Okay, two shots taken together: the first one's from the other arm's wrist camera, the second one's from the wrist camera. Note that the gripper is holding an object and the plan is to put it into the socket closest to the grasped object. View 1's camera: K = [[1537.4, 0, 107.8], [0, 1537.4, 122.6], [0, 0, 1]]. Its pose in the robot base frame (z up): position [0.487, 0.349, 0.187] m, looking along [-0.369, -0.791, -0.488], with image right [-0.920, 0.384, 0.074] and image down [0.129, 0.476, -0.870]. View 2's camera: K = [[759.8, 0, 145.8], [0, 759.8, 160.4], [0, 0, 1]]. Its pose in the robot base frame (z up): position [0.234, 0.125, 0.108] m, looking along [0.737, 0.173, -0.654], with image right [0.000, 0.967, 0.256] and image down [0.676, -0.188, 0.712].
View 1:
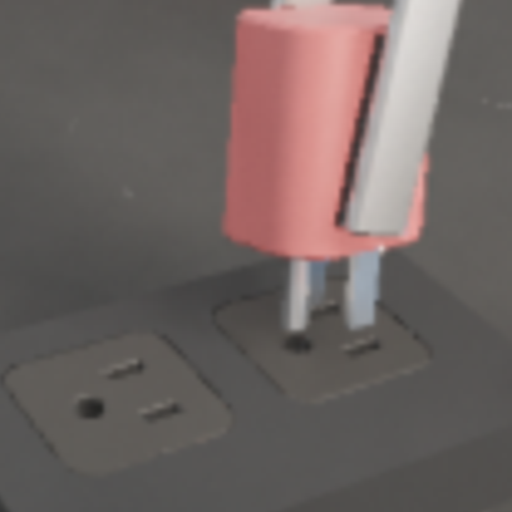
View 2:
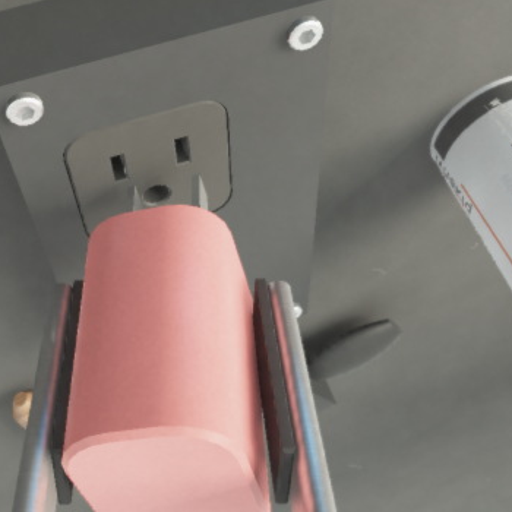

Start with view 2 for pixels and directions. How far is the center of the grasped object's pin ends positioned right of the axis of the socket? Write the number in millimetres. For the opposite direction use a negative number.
2
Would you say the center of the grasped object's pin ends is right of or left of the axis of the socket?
Right
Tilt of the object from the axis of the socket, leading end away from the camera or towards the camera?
Away
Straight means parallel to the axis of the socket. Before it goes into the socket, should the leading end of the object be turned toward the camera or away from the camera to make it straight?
toward
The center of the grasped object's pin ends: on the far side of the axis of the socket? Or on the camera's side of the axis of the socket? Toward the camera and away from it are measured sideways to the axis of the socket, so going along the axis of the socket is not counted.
Far side
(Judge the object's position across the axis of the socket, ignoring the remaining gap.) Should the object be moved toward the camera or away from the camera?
toward the camera
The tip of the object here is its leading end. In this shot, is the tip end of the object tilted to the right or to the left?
It's tilted to the right.
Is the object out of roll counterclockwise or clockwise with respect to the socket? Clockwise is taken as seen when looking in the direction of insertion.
Counterclockwise
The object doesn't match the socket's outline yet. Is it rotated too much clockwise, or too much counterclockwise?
It's rotated too much counterclockwise.
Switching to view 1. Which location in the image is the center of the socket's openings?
x=321, y=334
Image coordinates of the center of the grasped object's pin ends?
x=314, y=322
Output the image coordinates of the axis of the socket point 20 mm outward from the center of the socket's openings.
x=336, y=247
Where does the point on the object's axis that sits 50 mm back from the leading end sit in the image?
x=335, y=57
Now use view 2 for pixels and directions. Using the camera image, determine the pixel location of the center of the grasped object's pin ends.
x=174, y=208
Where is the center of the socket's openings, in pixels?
x=153, y=177
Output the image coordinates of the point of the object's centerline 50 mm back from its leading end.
x=171, y=449
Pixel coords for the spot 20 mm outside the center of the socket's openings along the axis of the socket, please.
x=182, y=257
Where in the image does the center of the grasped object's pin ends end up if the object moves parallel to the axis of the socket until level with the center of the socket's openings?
x=166, y=187
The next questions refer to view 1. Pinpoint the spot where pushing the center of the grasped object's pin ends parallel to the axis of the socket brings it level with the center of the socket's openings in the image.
x=310, y=347
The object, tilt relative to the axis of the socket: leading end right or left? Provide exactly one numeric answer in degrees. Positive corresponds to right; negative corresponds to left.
5
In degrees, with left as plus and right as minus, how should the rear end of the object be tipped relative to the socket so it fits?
-5°
